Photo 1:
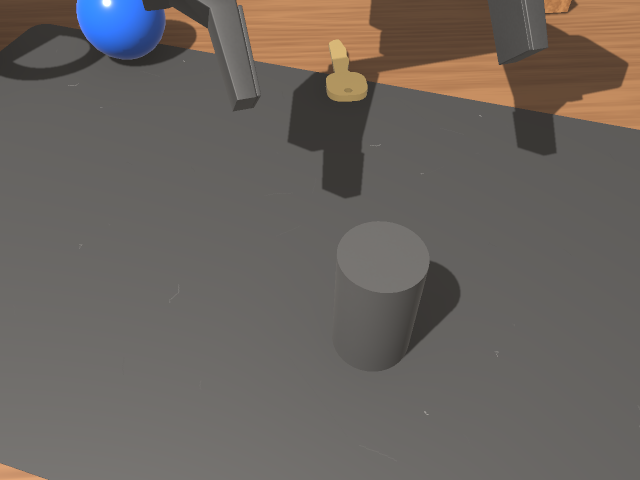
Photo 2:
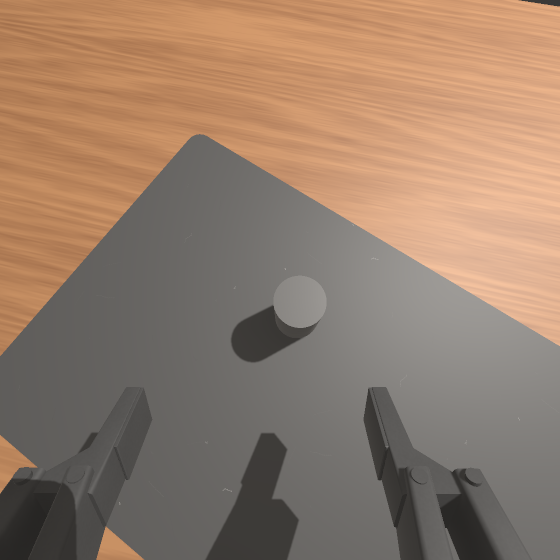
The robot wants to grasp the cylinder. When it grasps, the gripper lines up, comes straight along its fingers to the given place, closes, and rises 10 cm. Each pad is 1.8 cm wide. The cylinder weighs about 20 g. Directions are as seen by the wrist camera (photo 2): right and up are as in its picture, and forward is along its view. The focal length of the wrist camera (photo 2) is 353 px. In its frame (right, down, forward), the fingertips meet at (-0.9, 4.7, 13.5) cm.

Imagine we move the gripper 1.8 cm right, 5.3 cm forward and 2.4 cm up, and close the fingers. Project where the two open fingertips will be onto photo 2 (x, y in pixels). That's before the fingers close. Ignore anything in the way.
(219, 323) and (375, 322)

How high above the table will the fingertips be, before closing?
2.3 cm

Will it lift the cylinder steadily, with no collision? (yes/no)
yes
